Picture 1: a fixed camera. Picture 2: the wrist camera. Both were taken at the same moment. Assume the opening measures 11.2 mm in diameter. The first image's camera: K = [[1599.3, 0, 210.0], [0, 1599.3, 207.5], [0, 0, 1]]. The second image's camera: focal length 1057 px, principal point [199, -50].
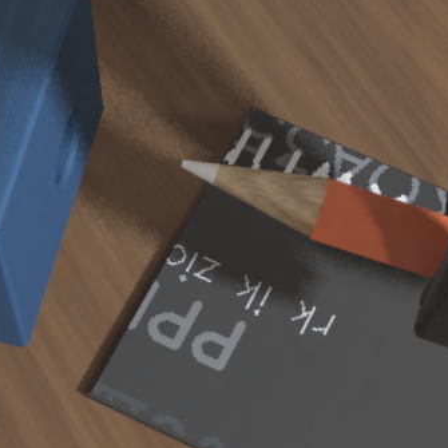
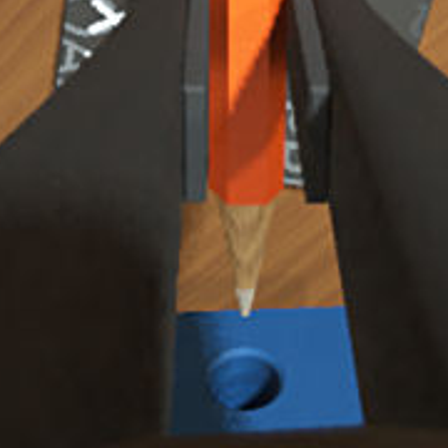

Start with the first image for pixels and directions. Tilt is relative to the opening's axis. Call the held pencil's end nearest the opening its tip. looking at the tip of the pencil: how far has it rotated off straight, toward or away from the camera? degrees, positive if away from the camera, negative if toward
-5°
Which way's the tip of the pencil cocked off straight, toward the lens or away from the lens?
Toward
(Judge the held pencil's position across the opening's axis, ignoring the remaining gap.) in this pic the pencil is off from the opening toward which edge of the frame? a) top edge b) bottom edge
a
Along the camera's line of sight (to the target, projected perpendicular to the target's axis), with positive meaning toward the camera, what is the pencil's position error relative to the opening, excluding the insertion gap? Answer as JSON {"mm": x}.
{"mm": 4.4}
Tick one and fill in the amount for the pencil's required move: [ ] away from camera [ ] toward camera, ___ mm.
Away from camera, 4.4 mm
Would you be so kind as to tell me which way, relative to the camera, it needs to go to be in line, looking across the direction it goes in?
Away from the camera
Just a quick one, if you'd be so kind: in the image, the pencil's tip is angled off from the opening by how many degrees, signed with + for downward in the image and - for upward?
-6°
